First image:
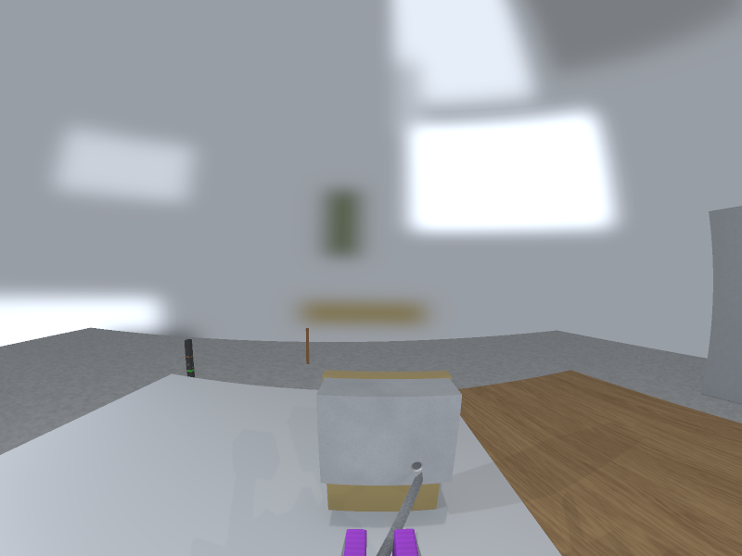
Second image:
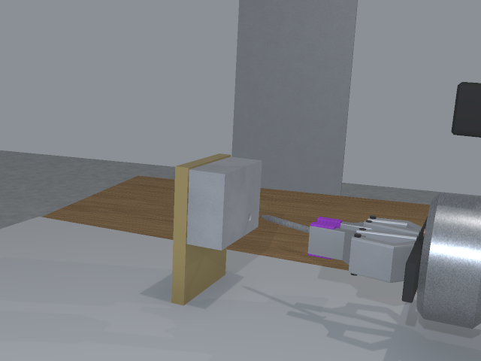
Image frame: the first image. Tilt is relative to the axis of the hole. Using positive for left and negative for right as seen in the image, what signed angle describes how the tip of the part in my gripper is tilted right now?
-20°
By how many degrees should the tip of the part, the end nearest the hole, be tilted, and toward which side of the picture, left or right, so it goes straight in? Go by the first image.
20° to the left
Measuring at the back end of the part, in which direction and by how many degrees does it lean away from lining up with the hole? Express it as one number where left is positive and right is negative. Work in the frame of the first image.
+20°
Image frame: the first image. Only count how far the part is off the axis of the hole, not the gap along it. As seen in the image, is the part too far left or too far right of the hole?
Too far right
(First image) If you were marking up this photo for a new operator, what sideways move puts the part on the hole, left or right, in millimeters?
Left, 1.5 mm
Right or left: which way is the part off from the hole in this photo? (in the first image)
It's off to the right.
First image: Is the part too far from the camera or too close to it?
Too close to the camera, by 1.8 mm.
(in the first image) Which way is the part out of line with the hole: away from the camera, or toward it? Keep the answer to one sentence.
It is out of line toward the camera.
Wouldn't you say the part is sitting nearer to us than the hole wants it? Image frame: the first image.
Yes
